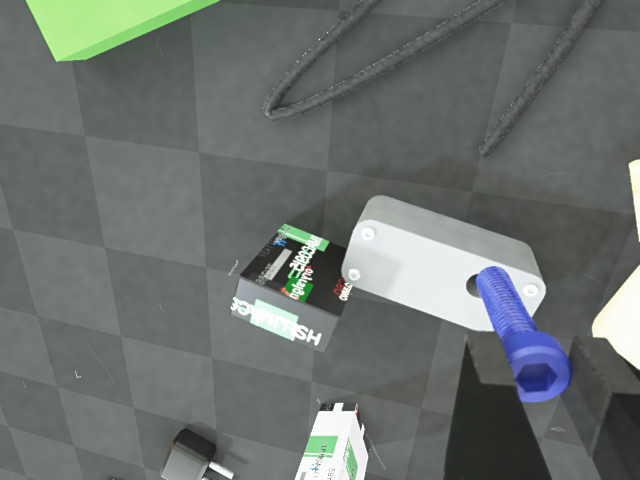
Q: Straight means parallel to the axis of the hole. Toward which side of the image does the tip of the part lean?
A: Left
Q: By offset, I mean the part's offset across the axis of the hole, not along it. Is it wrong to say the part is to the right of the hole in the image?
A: No
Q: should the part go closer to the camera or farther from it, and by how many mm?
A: farther from the camera, 12.9 mm
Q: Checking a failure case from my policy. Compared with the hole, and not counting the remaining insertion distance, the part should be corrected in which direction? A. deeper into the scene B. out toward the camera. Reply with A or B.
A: A
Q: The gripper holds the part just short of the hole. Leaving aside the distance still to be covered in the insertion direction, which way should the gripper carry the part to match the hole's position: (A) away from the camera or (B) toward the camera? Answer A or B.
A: A
